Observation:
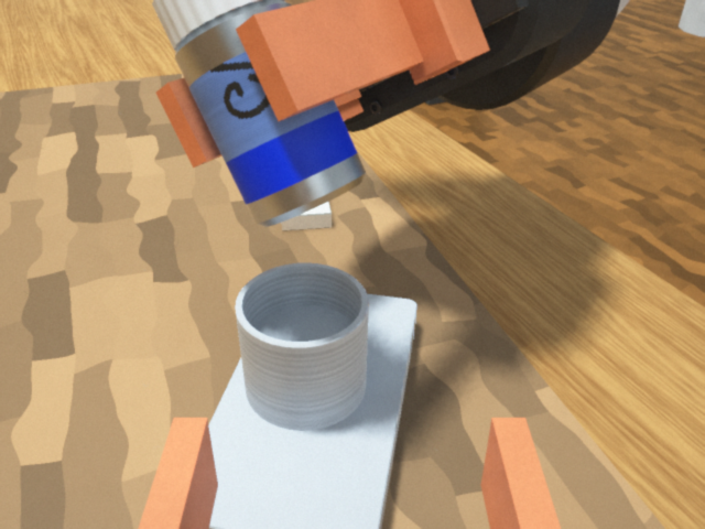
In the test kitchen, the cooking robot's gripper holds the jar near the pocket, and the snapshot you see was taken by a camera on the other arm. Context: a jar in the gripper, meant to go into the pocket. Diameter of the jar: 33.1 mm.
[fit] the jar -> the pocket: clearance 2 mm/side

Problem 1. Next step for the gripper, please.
Tilt the jar's rear end 23° right and 26° towards the camera, pivoting on its bottom. Shift the jar 4 mm left and 4 mm away from the camera. Then guide it straight in.
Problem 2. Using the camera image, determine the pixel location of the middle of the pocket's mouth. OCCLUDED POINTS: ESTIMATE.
(302, 300)
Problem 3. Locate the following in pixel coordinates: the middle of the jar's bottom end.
(313, 203)
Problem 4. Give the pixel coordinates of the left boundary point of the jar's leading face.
(265, 226)
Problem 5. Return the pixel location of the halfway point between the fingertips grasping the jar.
(219, 100)
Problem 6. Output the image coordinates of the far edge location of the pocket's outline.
(301, 265)
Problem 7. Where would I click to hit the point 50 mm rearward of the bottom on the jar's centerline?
(231, 27)
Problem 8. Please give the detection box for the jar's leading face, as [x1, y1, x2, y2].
[265, 181, 361, 226]
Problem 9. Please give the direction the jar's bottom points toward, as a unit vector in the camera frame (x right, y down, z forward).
[0.41, 0.89, 0.18]
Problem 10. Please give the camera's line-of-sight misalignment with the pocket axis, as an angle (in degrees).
51°
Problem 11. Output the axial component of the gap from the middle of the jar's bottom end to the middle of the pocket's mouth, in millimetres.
37 mm
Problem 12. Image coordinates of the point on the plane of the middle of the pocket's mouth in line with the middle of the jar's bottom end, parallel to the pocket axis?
(316, 307)
